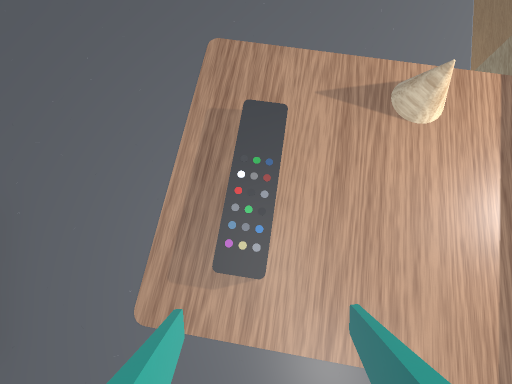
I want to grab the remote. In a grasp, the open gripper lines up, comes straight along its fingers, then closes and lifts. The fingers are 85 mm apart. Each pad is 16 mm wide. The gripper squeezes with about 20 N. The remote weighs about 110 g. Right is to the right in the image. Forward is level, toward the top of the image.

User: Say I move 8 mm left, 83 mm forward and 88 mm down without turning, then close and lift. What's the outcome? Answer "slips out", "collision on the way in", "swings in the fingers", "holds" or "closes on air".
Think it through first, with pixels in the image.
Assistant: Open fingertips: (207, 207) and (300, 204)
Their height above the table: 13 mm
Way in: clear.
The fingers overlap it by 10 mm from their tips.
Width at the pads: 47 mm
Once gripped, the pads press on it about 10° from head-on.
Weight: about 110 g
Center of mass: (253, 183)
The pads can hold that.
Answer: holds

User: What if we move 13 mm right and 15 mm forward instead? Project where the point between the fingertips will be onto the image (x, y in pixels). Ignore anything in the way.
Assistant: (291, 288)

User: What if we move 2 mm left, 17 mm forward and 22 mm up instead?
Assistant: (263, 286)

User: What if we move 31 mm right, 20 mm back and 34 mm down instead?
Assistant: (315, 347)

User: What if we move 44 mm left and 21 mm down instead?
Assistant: (191, 314)

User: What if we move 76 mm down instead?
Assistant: (263, 305)

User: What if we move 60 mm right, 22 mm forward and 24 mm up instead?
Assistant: (400, 276)

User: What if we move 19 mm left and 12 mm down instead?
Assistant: (231, 316)

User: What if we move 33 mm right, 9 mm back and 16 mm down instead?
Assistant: (325, 334)
